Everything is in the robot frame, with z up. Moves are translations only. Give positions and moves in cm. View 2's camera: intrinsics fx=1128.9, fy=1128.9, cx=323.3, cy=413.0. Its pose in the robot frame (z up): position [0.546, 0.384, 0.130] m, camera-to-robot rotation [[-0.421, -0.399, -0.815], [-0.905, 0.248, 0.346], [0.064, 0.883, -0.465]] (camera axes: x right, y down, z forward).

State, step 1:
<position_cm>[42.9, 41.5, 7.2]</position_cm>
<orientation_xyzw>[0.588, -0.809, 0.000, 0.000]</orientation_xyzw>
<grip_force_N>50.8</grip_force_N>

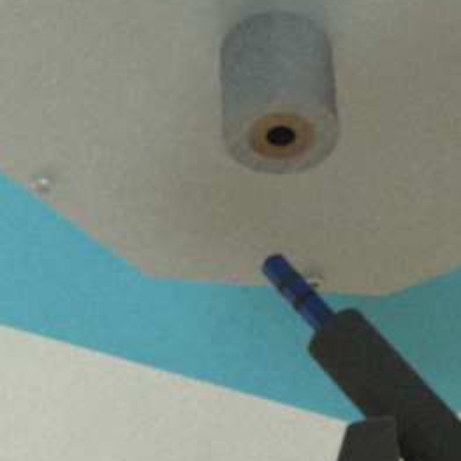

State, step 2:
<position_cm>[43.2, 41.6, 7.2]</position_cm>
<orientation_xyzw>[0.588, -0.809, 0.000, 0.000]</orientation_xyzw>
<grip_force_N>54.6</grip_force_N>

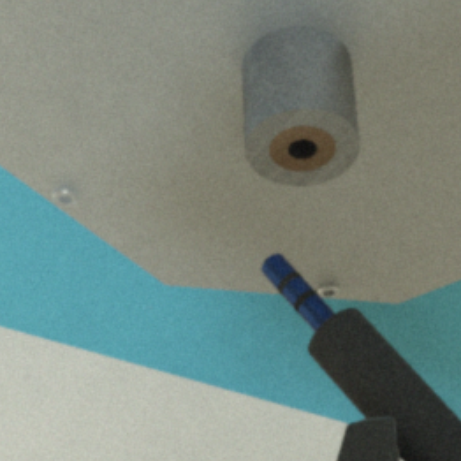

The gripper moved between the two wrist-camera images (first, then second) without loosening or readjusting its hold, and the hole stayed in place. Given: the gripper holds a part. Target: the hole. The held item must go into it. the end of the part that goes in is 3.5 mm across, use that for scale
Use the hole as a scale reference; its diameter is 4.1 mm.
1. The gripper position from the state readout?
[43.2, 41.6, 7.2]
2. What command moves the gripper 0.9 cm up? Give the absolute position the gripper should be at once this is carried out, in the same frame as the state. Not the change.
[43.2, 41.6, 8.1]
